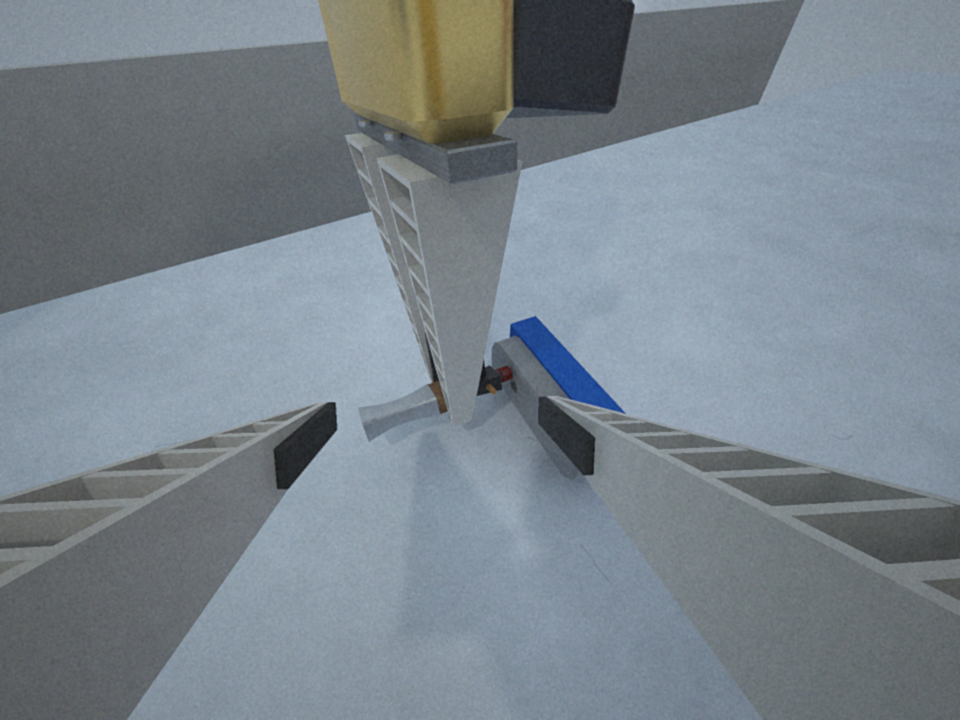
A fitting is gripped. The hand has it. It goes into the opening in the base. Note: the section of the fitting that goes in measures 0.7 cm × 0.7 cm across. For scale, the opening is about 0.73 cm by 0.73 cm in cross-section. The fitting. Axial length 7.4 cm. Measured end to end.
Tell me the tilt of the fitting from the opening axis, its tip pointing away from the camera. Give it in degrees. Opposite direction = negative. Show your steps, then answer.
If it were straight, the fitting would be seen about 69° from end-on
It's seen about 69° from end-on
Its tail end leans 69 - 69 = 0°
Answer: 0
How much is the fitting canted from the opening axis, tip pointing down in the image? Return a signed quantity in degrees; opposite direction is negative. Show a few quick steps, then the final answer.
Tip at [509, 372]
50 mm back along its center line: [414, 406]
If it were straight, that would be at [414, 406]
The difference has a component of 0.0 px up in the image
At about 2.16 px/mm, that's 0.0 / 2.16 = 0.0 mm
Its tail end leans asin(0.0 / 50) = 0° that way
Answer: 0
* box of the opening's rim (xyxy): [510, 379, 517, 392]
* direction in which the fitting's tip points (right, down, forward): [0.91, -0.31, 0.27]
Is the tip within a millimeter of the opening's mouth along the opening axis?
yes
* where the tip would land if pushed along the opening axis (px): [509, 372]
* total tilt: 0°
